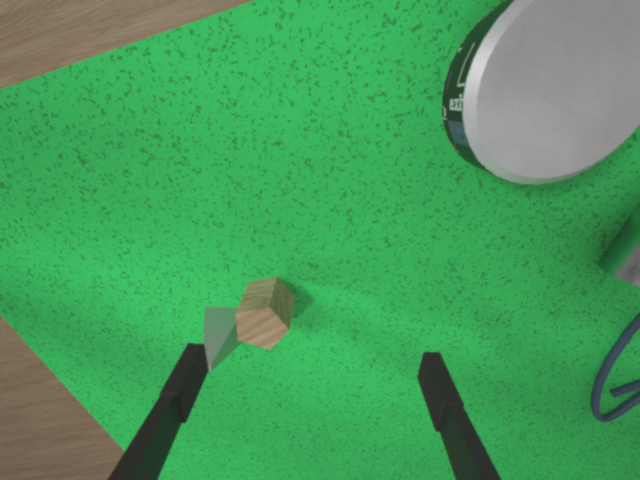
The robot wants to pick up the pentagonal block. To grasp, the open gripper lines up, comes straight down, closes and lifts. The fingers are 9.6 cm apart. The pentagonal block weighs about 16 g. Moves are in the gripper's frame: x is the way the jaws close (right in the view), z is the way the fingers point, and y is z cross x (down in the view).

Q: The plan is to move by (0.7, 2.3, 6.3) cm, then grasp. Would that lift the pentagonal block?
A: No.

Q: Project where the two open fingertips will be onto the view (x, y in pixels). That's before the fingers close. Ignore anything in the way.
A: (255, 308) and (396, 314)

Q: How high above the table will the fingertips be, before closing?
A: 1.6 cm

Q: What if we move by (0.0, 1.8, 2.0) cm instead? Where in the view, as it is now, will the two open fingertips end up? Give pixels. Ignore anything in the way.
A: (224, 351) and (402, 358)

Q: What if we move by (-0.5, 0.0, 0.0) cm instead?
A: (196, 356) and (408, 364)
